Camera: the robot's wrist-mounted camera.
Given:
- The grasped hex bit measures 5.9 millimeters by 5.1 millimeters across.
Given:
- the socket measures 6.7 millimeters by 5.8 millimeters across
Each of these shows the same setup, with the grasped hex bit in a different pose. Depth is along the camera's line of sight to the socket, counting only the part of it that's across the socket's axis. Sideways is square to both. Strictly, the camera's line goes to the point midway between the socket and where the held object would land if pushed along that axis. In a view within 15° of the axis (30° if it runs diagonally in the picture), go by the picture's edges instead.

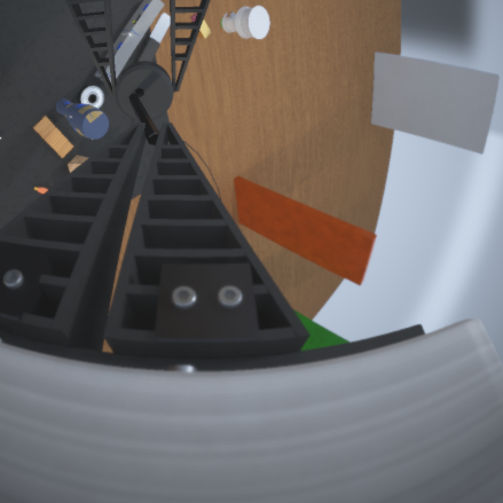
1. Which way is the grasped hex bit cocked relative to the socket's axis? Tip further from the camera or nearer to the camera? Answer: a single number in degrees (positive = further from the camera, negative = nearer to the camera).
6.5
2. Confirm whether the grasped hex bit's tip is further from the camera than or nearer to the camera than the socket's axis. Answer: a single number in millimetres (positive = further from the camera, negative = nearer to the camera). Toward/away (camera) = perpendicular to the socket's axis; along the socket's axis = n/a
4
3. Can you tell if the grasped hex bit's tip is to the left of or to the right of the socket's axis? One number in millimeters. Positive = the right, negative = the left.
-4

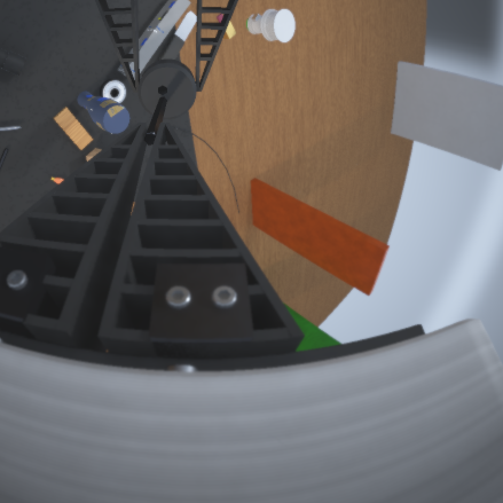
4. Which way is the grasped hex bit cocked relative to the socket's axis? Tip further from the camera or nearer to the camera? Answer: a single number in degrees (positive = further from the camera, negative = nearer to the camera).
7.6
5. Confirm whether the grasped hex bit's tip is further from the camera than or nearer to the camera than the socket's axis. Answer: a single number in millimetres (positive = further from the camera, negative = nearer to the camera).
7
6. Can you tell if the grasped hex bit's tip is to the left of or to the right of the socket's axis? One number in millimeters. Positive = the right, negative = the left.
1

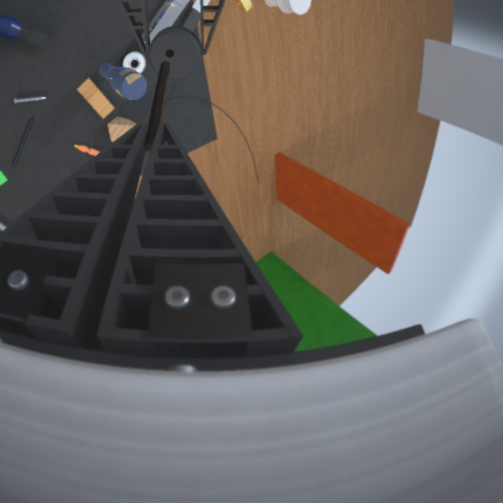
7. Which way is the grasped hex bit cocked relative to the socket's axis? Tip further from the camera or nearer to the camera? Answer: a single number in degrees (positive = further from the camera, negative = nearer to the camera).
-6.6
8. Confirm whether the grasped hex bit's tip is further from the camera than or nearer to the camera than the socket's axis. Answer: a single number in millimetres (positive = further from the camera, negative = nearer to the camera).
0
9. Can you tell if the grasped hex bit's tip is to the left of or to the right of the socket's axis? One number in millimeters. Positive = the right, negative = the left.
0

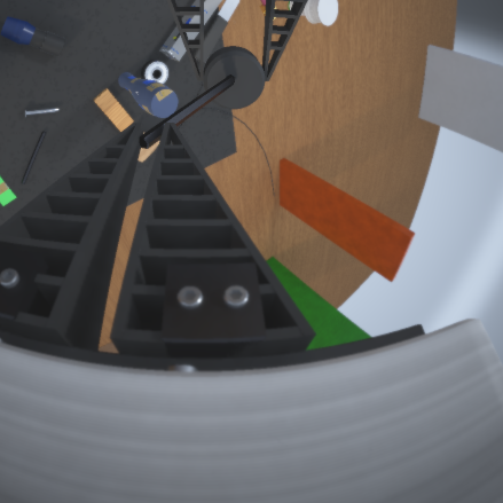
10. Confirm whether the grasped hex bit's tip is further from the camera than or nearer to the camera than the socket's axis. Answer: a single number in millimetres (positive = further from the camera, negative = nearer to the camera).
0
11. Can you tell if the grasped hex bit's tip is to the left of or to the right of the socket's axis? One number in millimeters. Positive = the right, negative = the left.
0

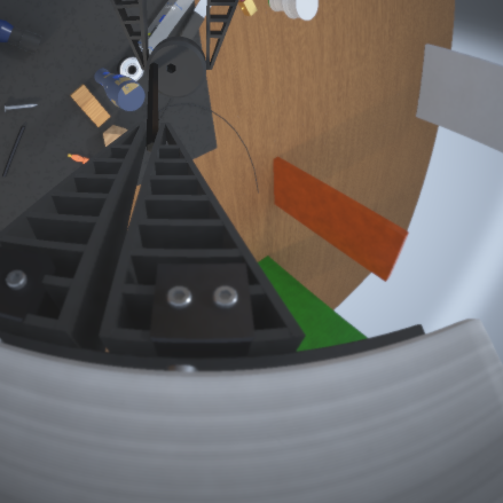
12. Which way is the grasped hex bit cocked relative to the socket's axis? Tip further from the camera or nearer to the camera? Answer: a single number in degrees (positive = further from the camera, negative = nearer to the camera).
-3.6
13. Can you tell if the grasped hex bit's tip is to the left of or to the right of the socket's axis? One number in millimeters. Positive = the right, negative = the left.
-10

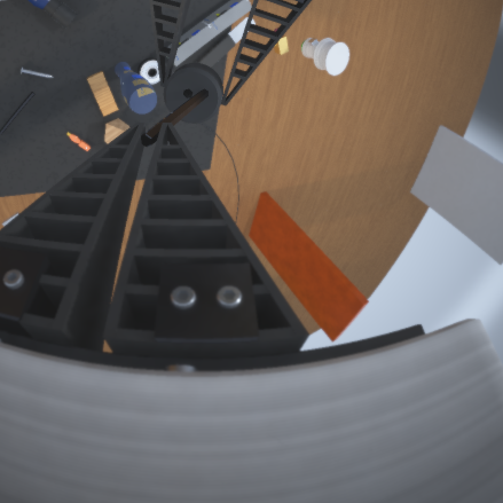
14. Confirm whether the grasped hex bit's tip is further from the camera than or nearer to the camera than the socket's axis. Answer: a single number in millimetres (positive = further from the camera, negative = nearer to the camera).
-5
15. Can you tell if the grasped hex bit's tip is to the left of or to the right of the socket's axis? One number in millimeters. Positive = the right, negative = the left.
9
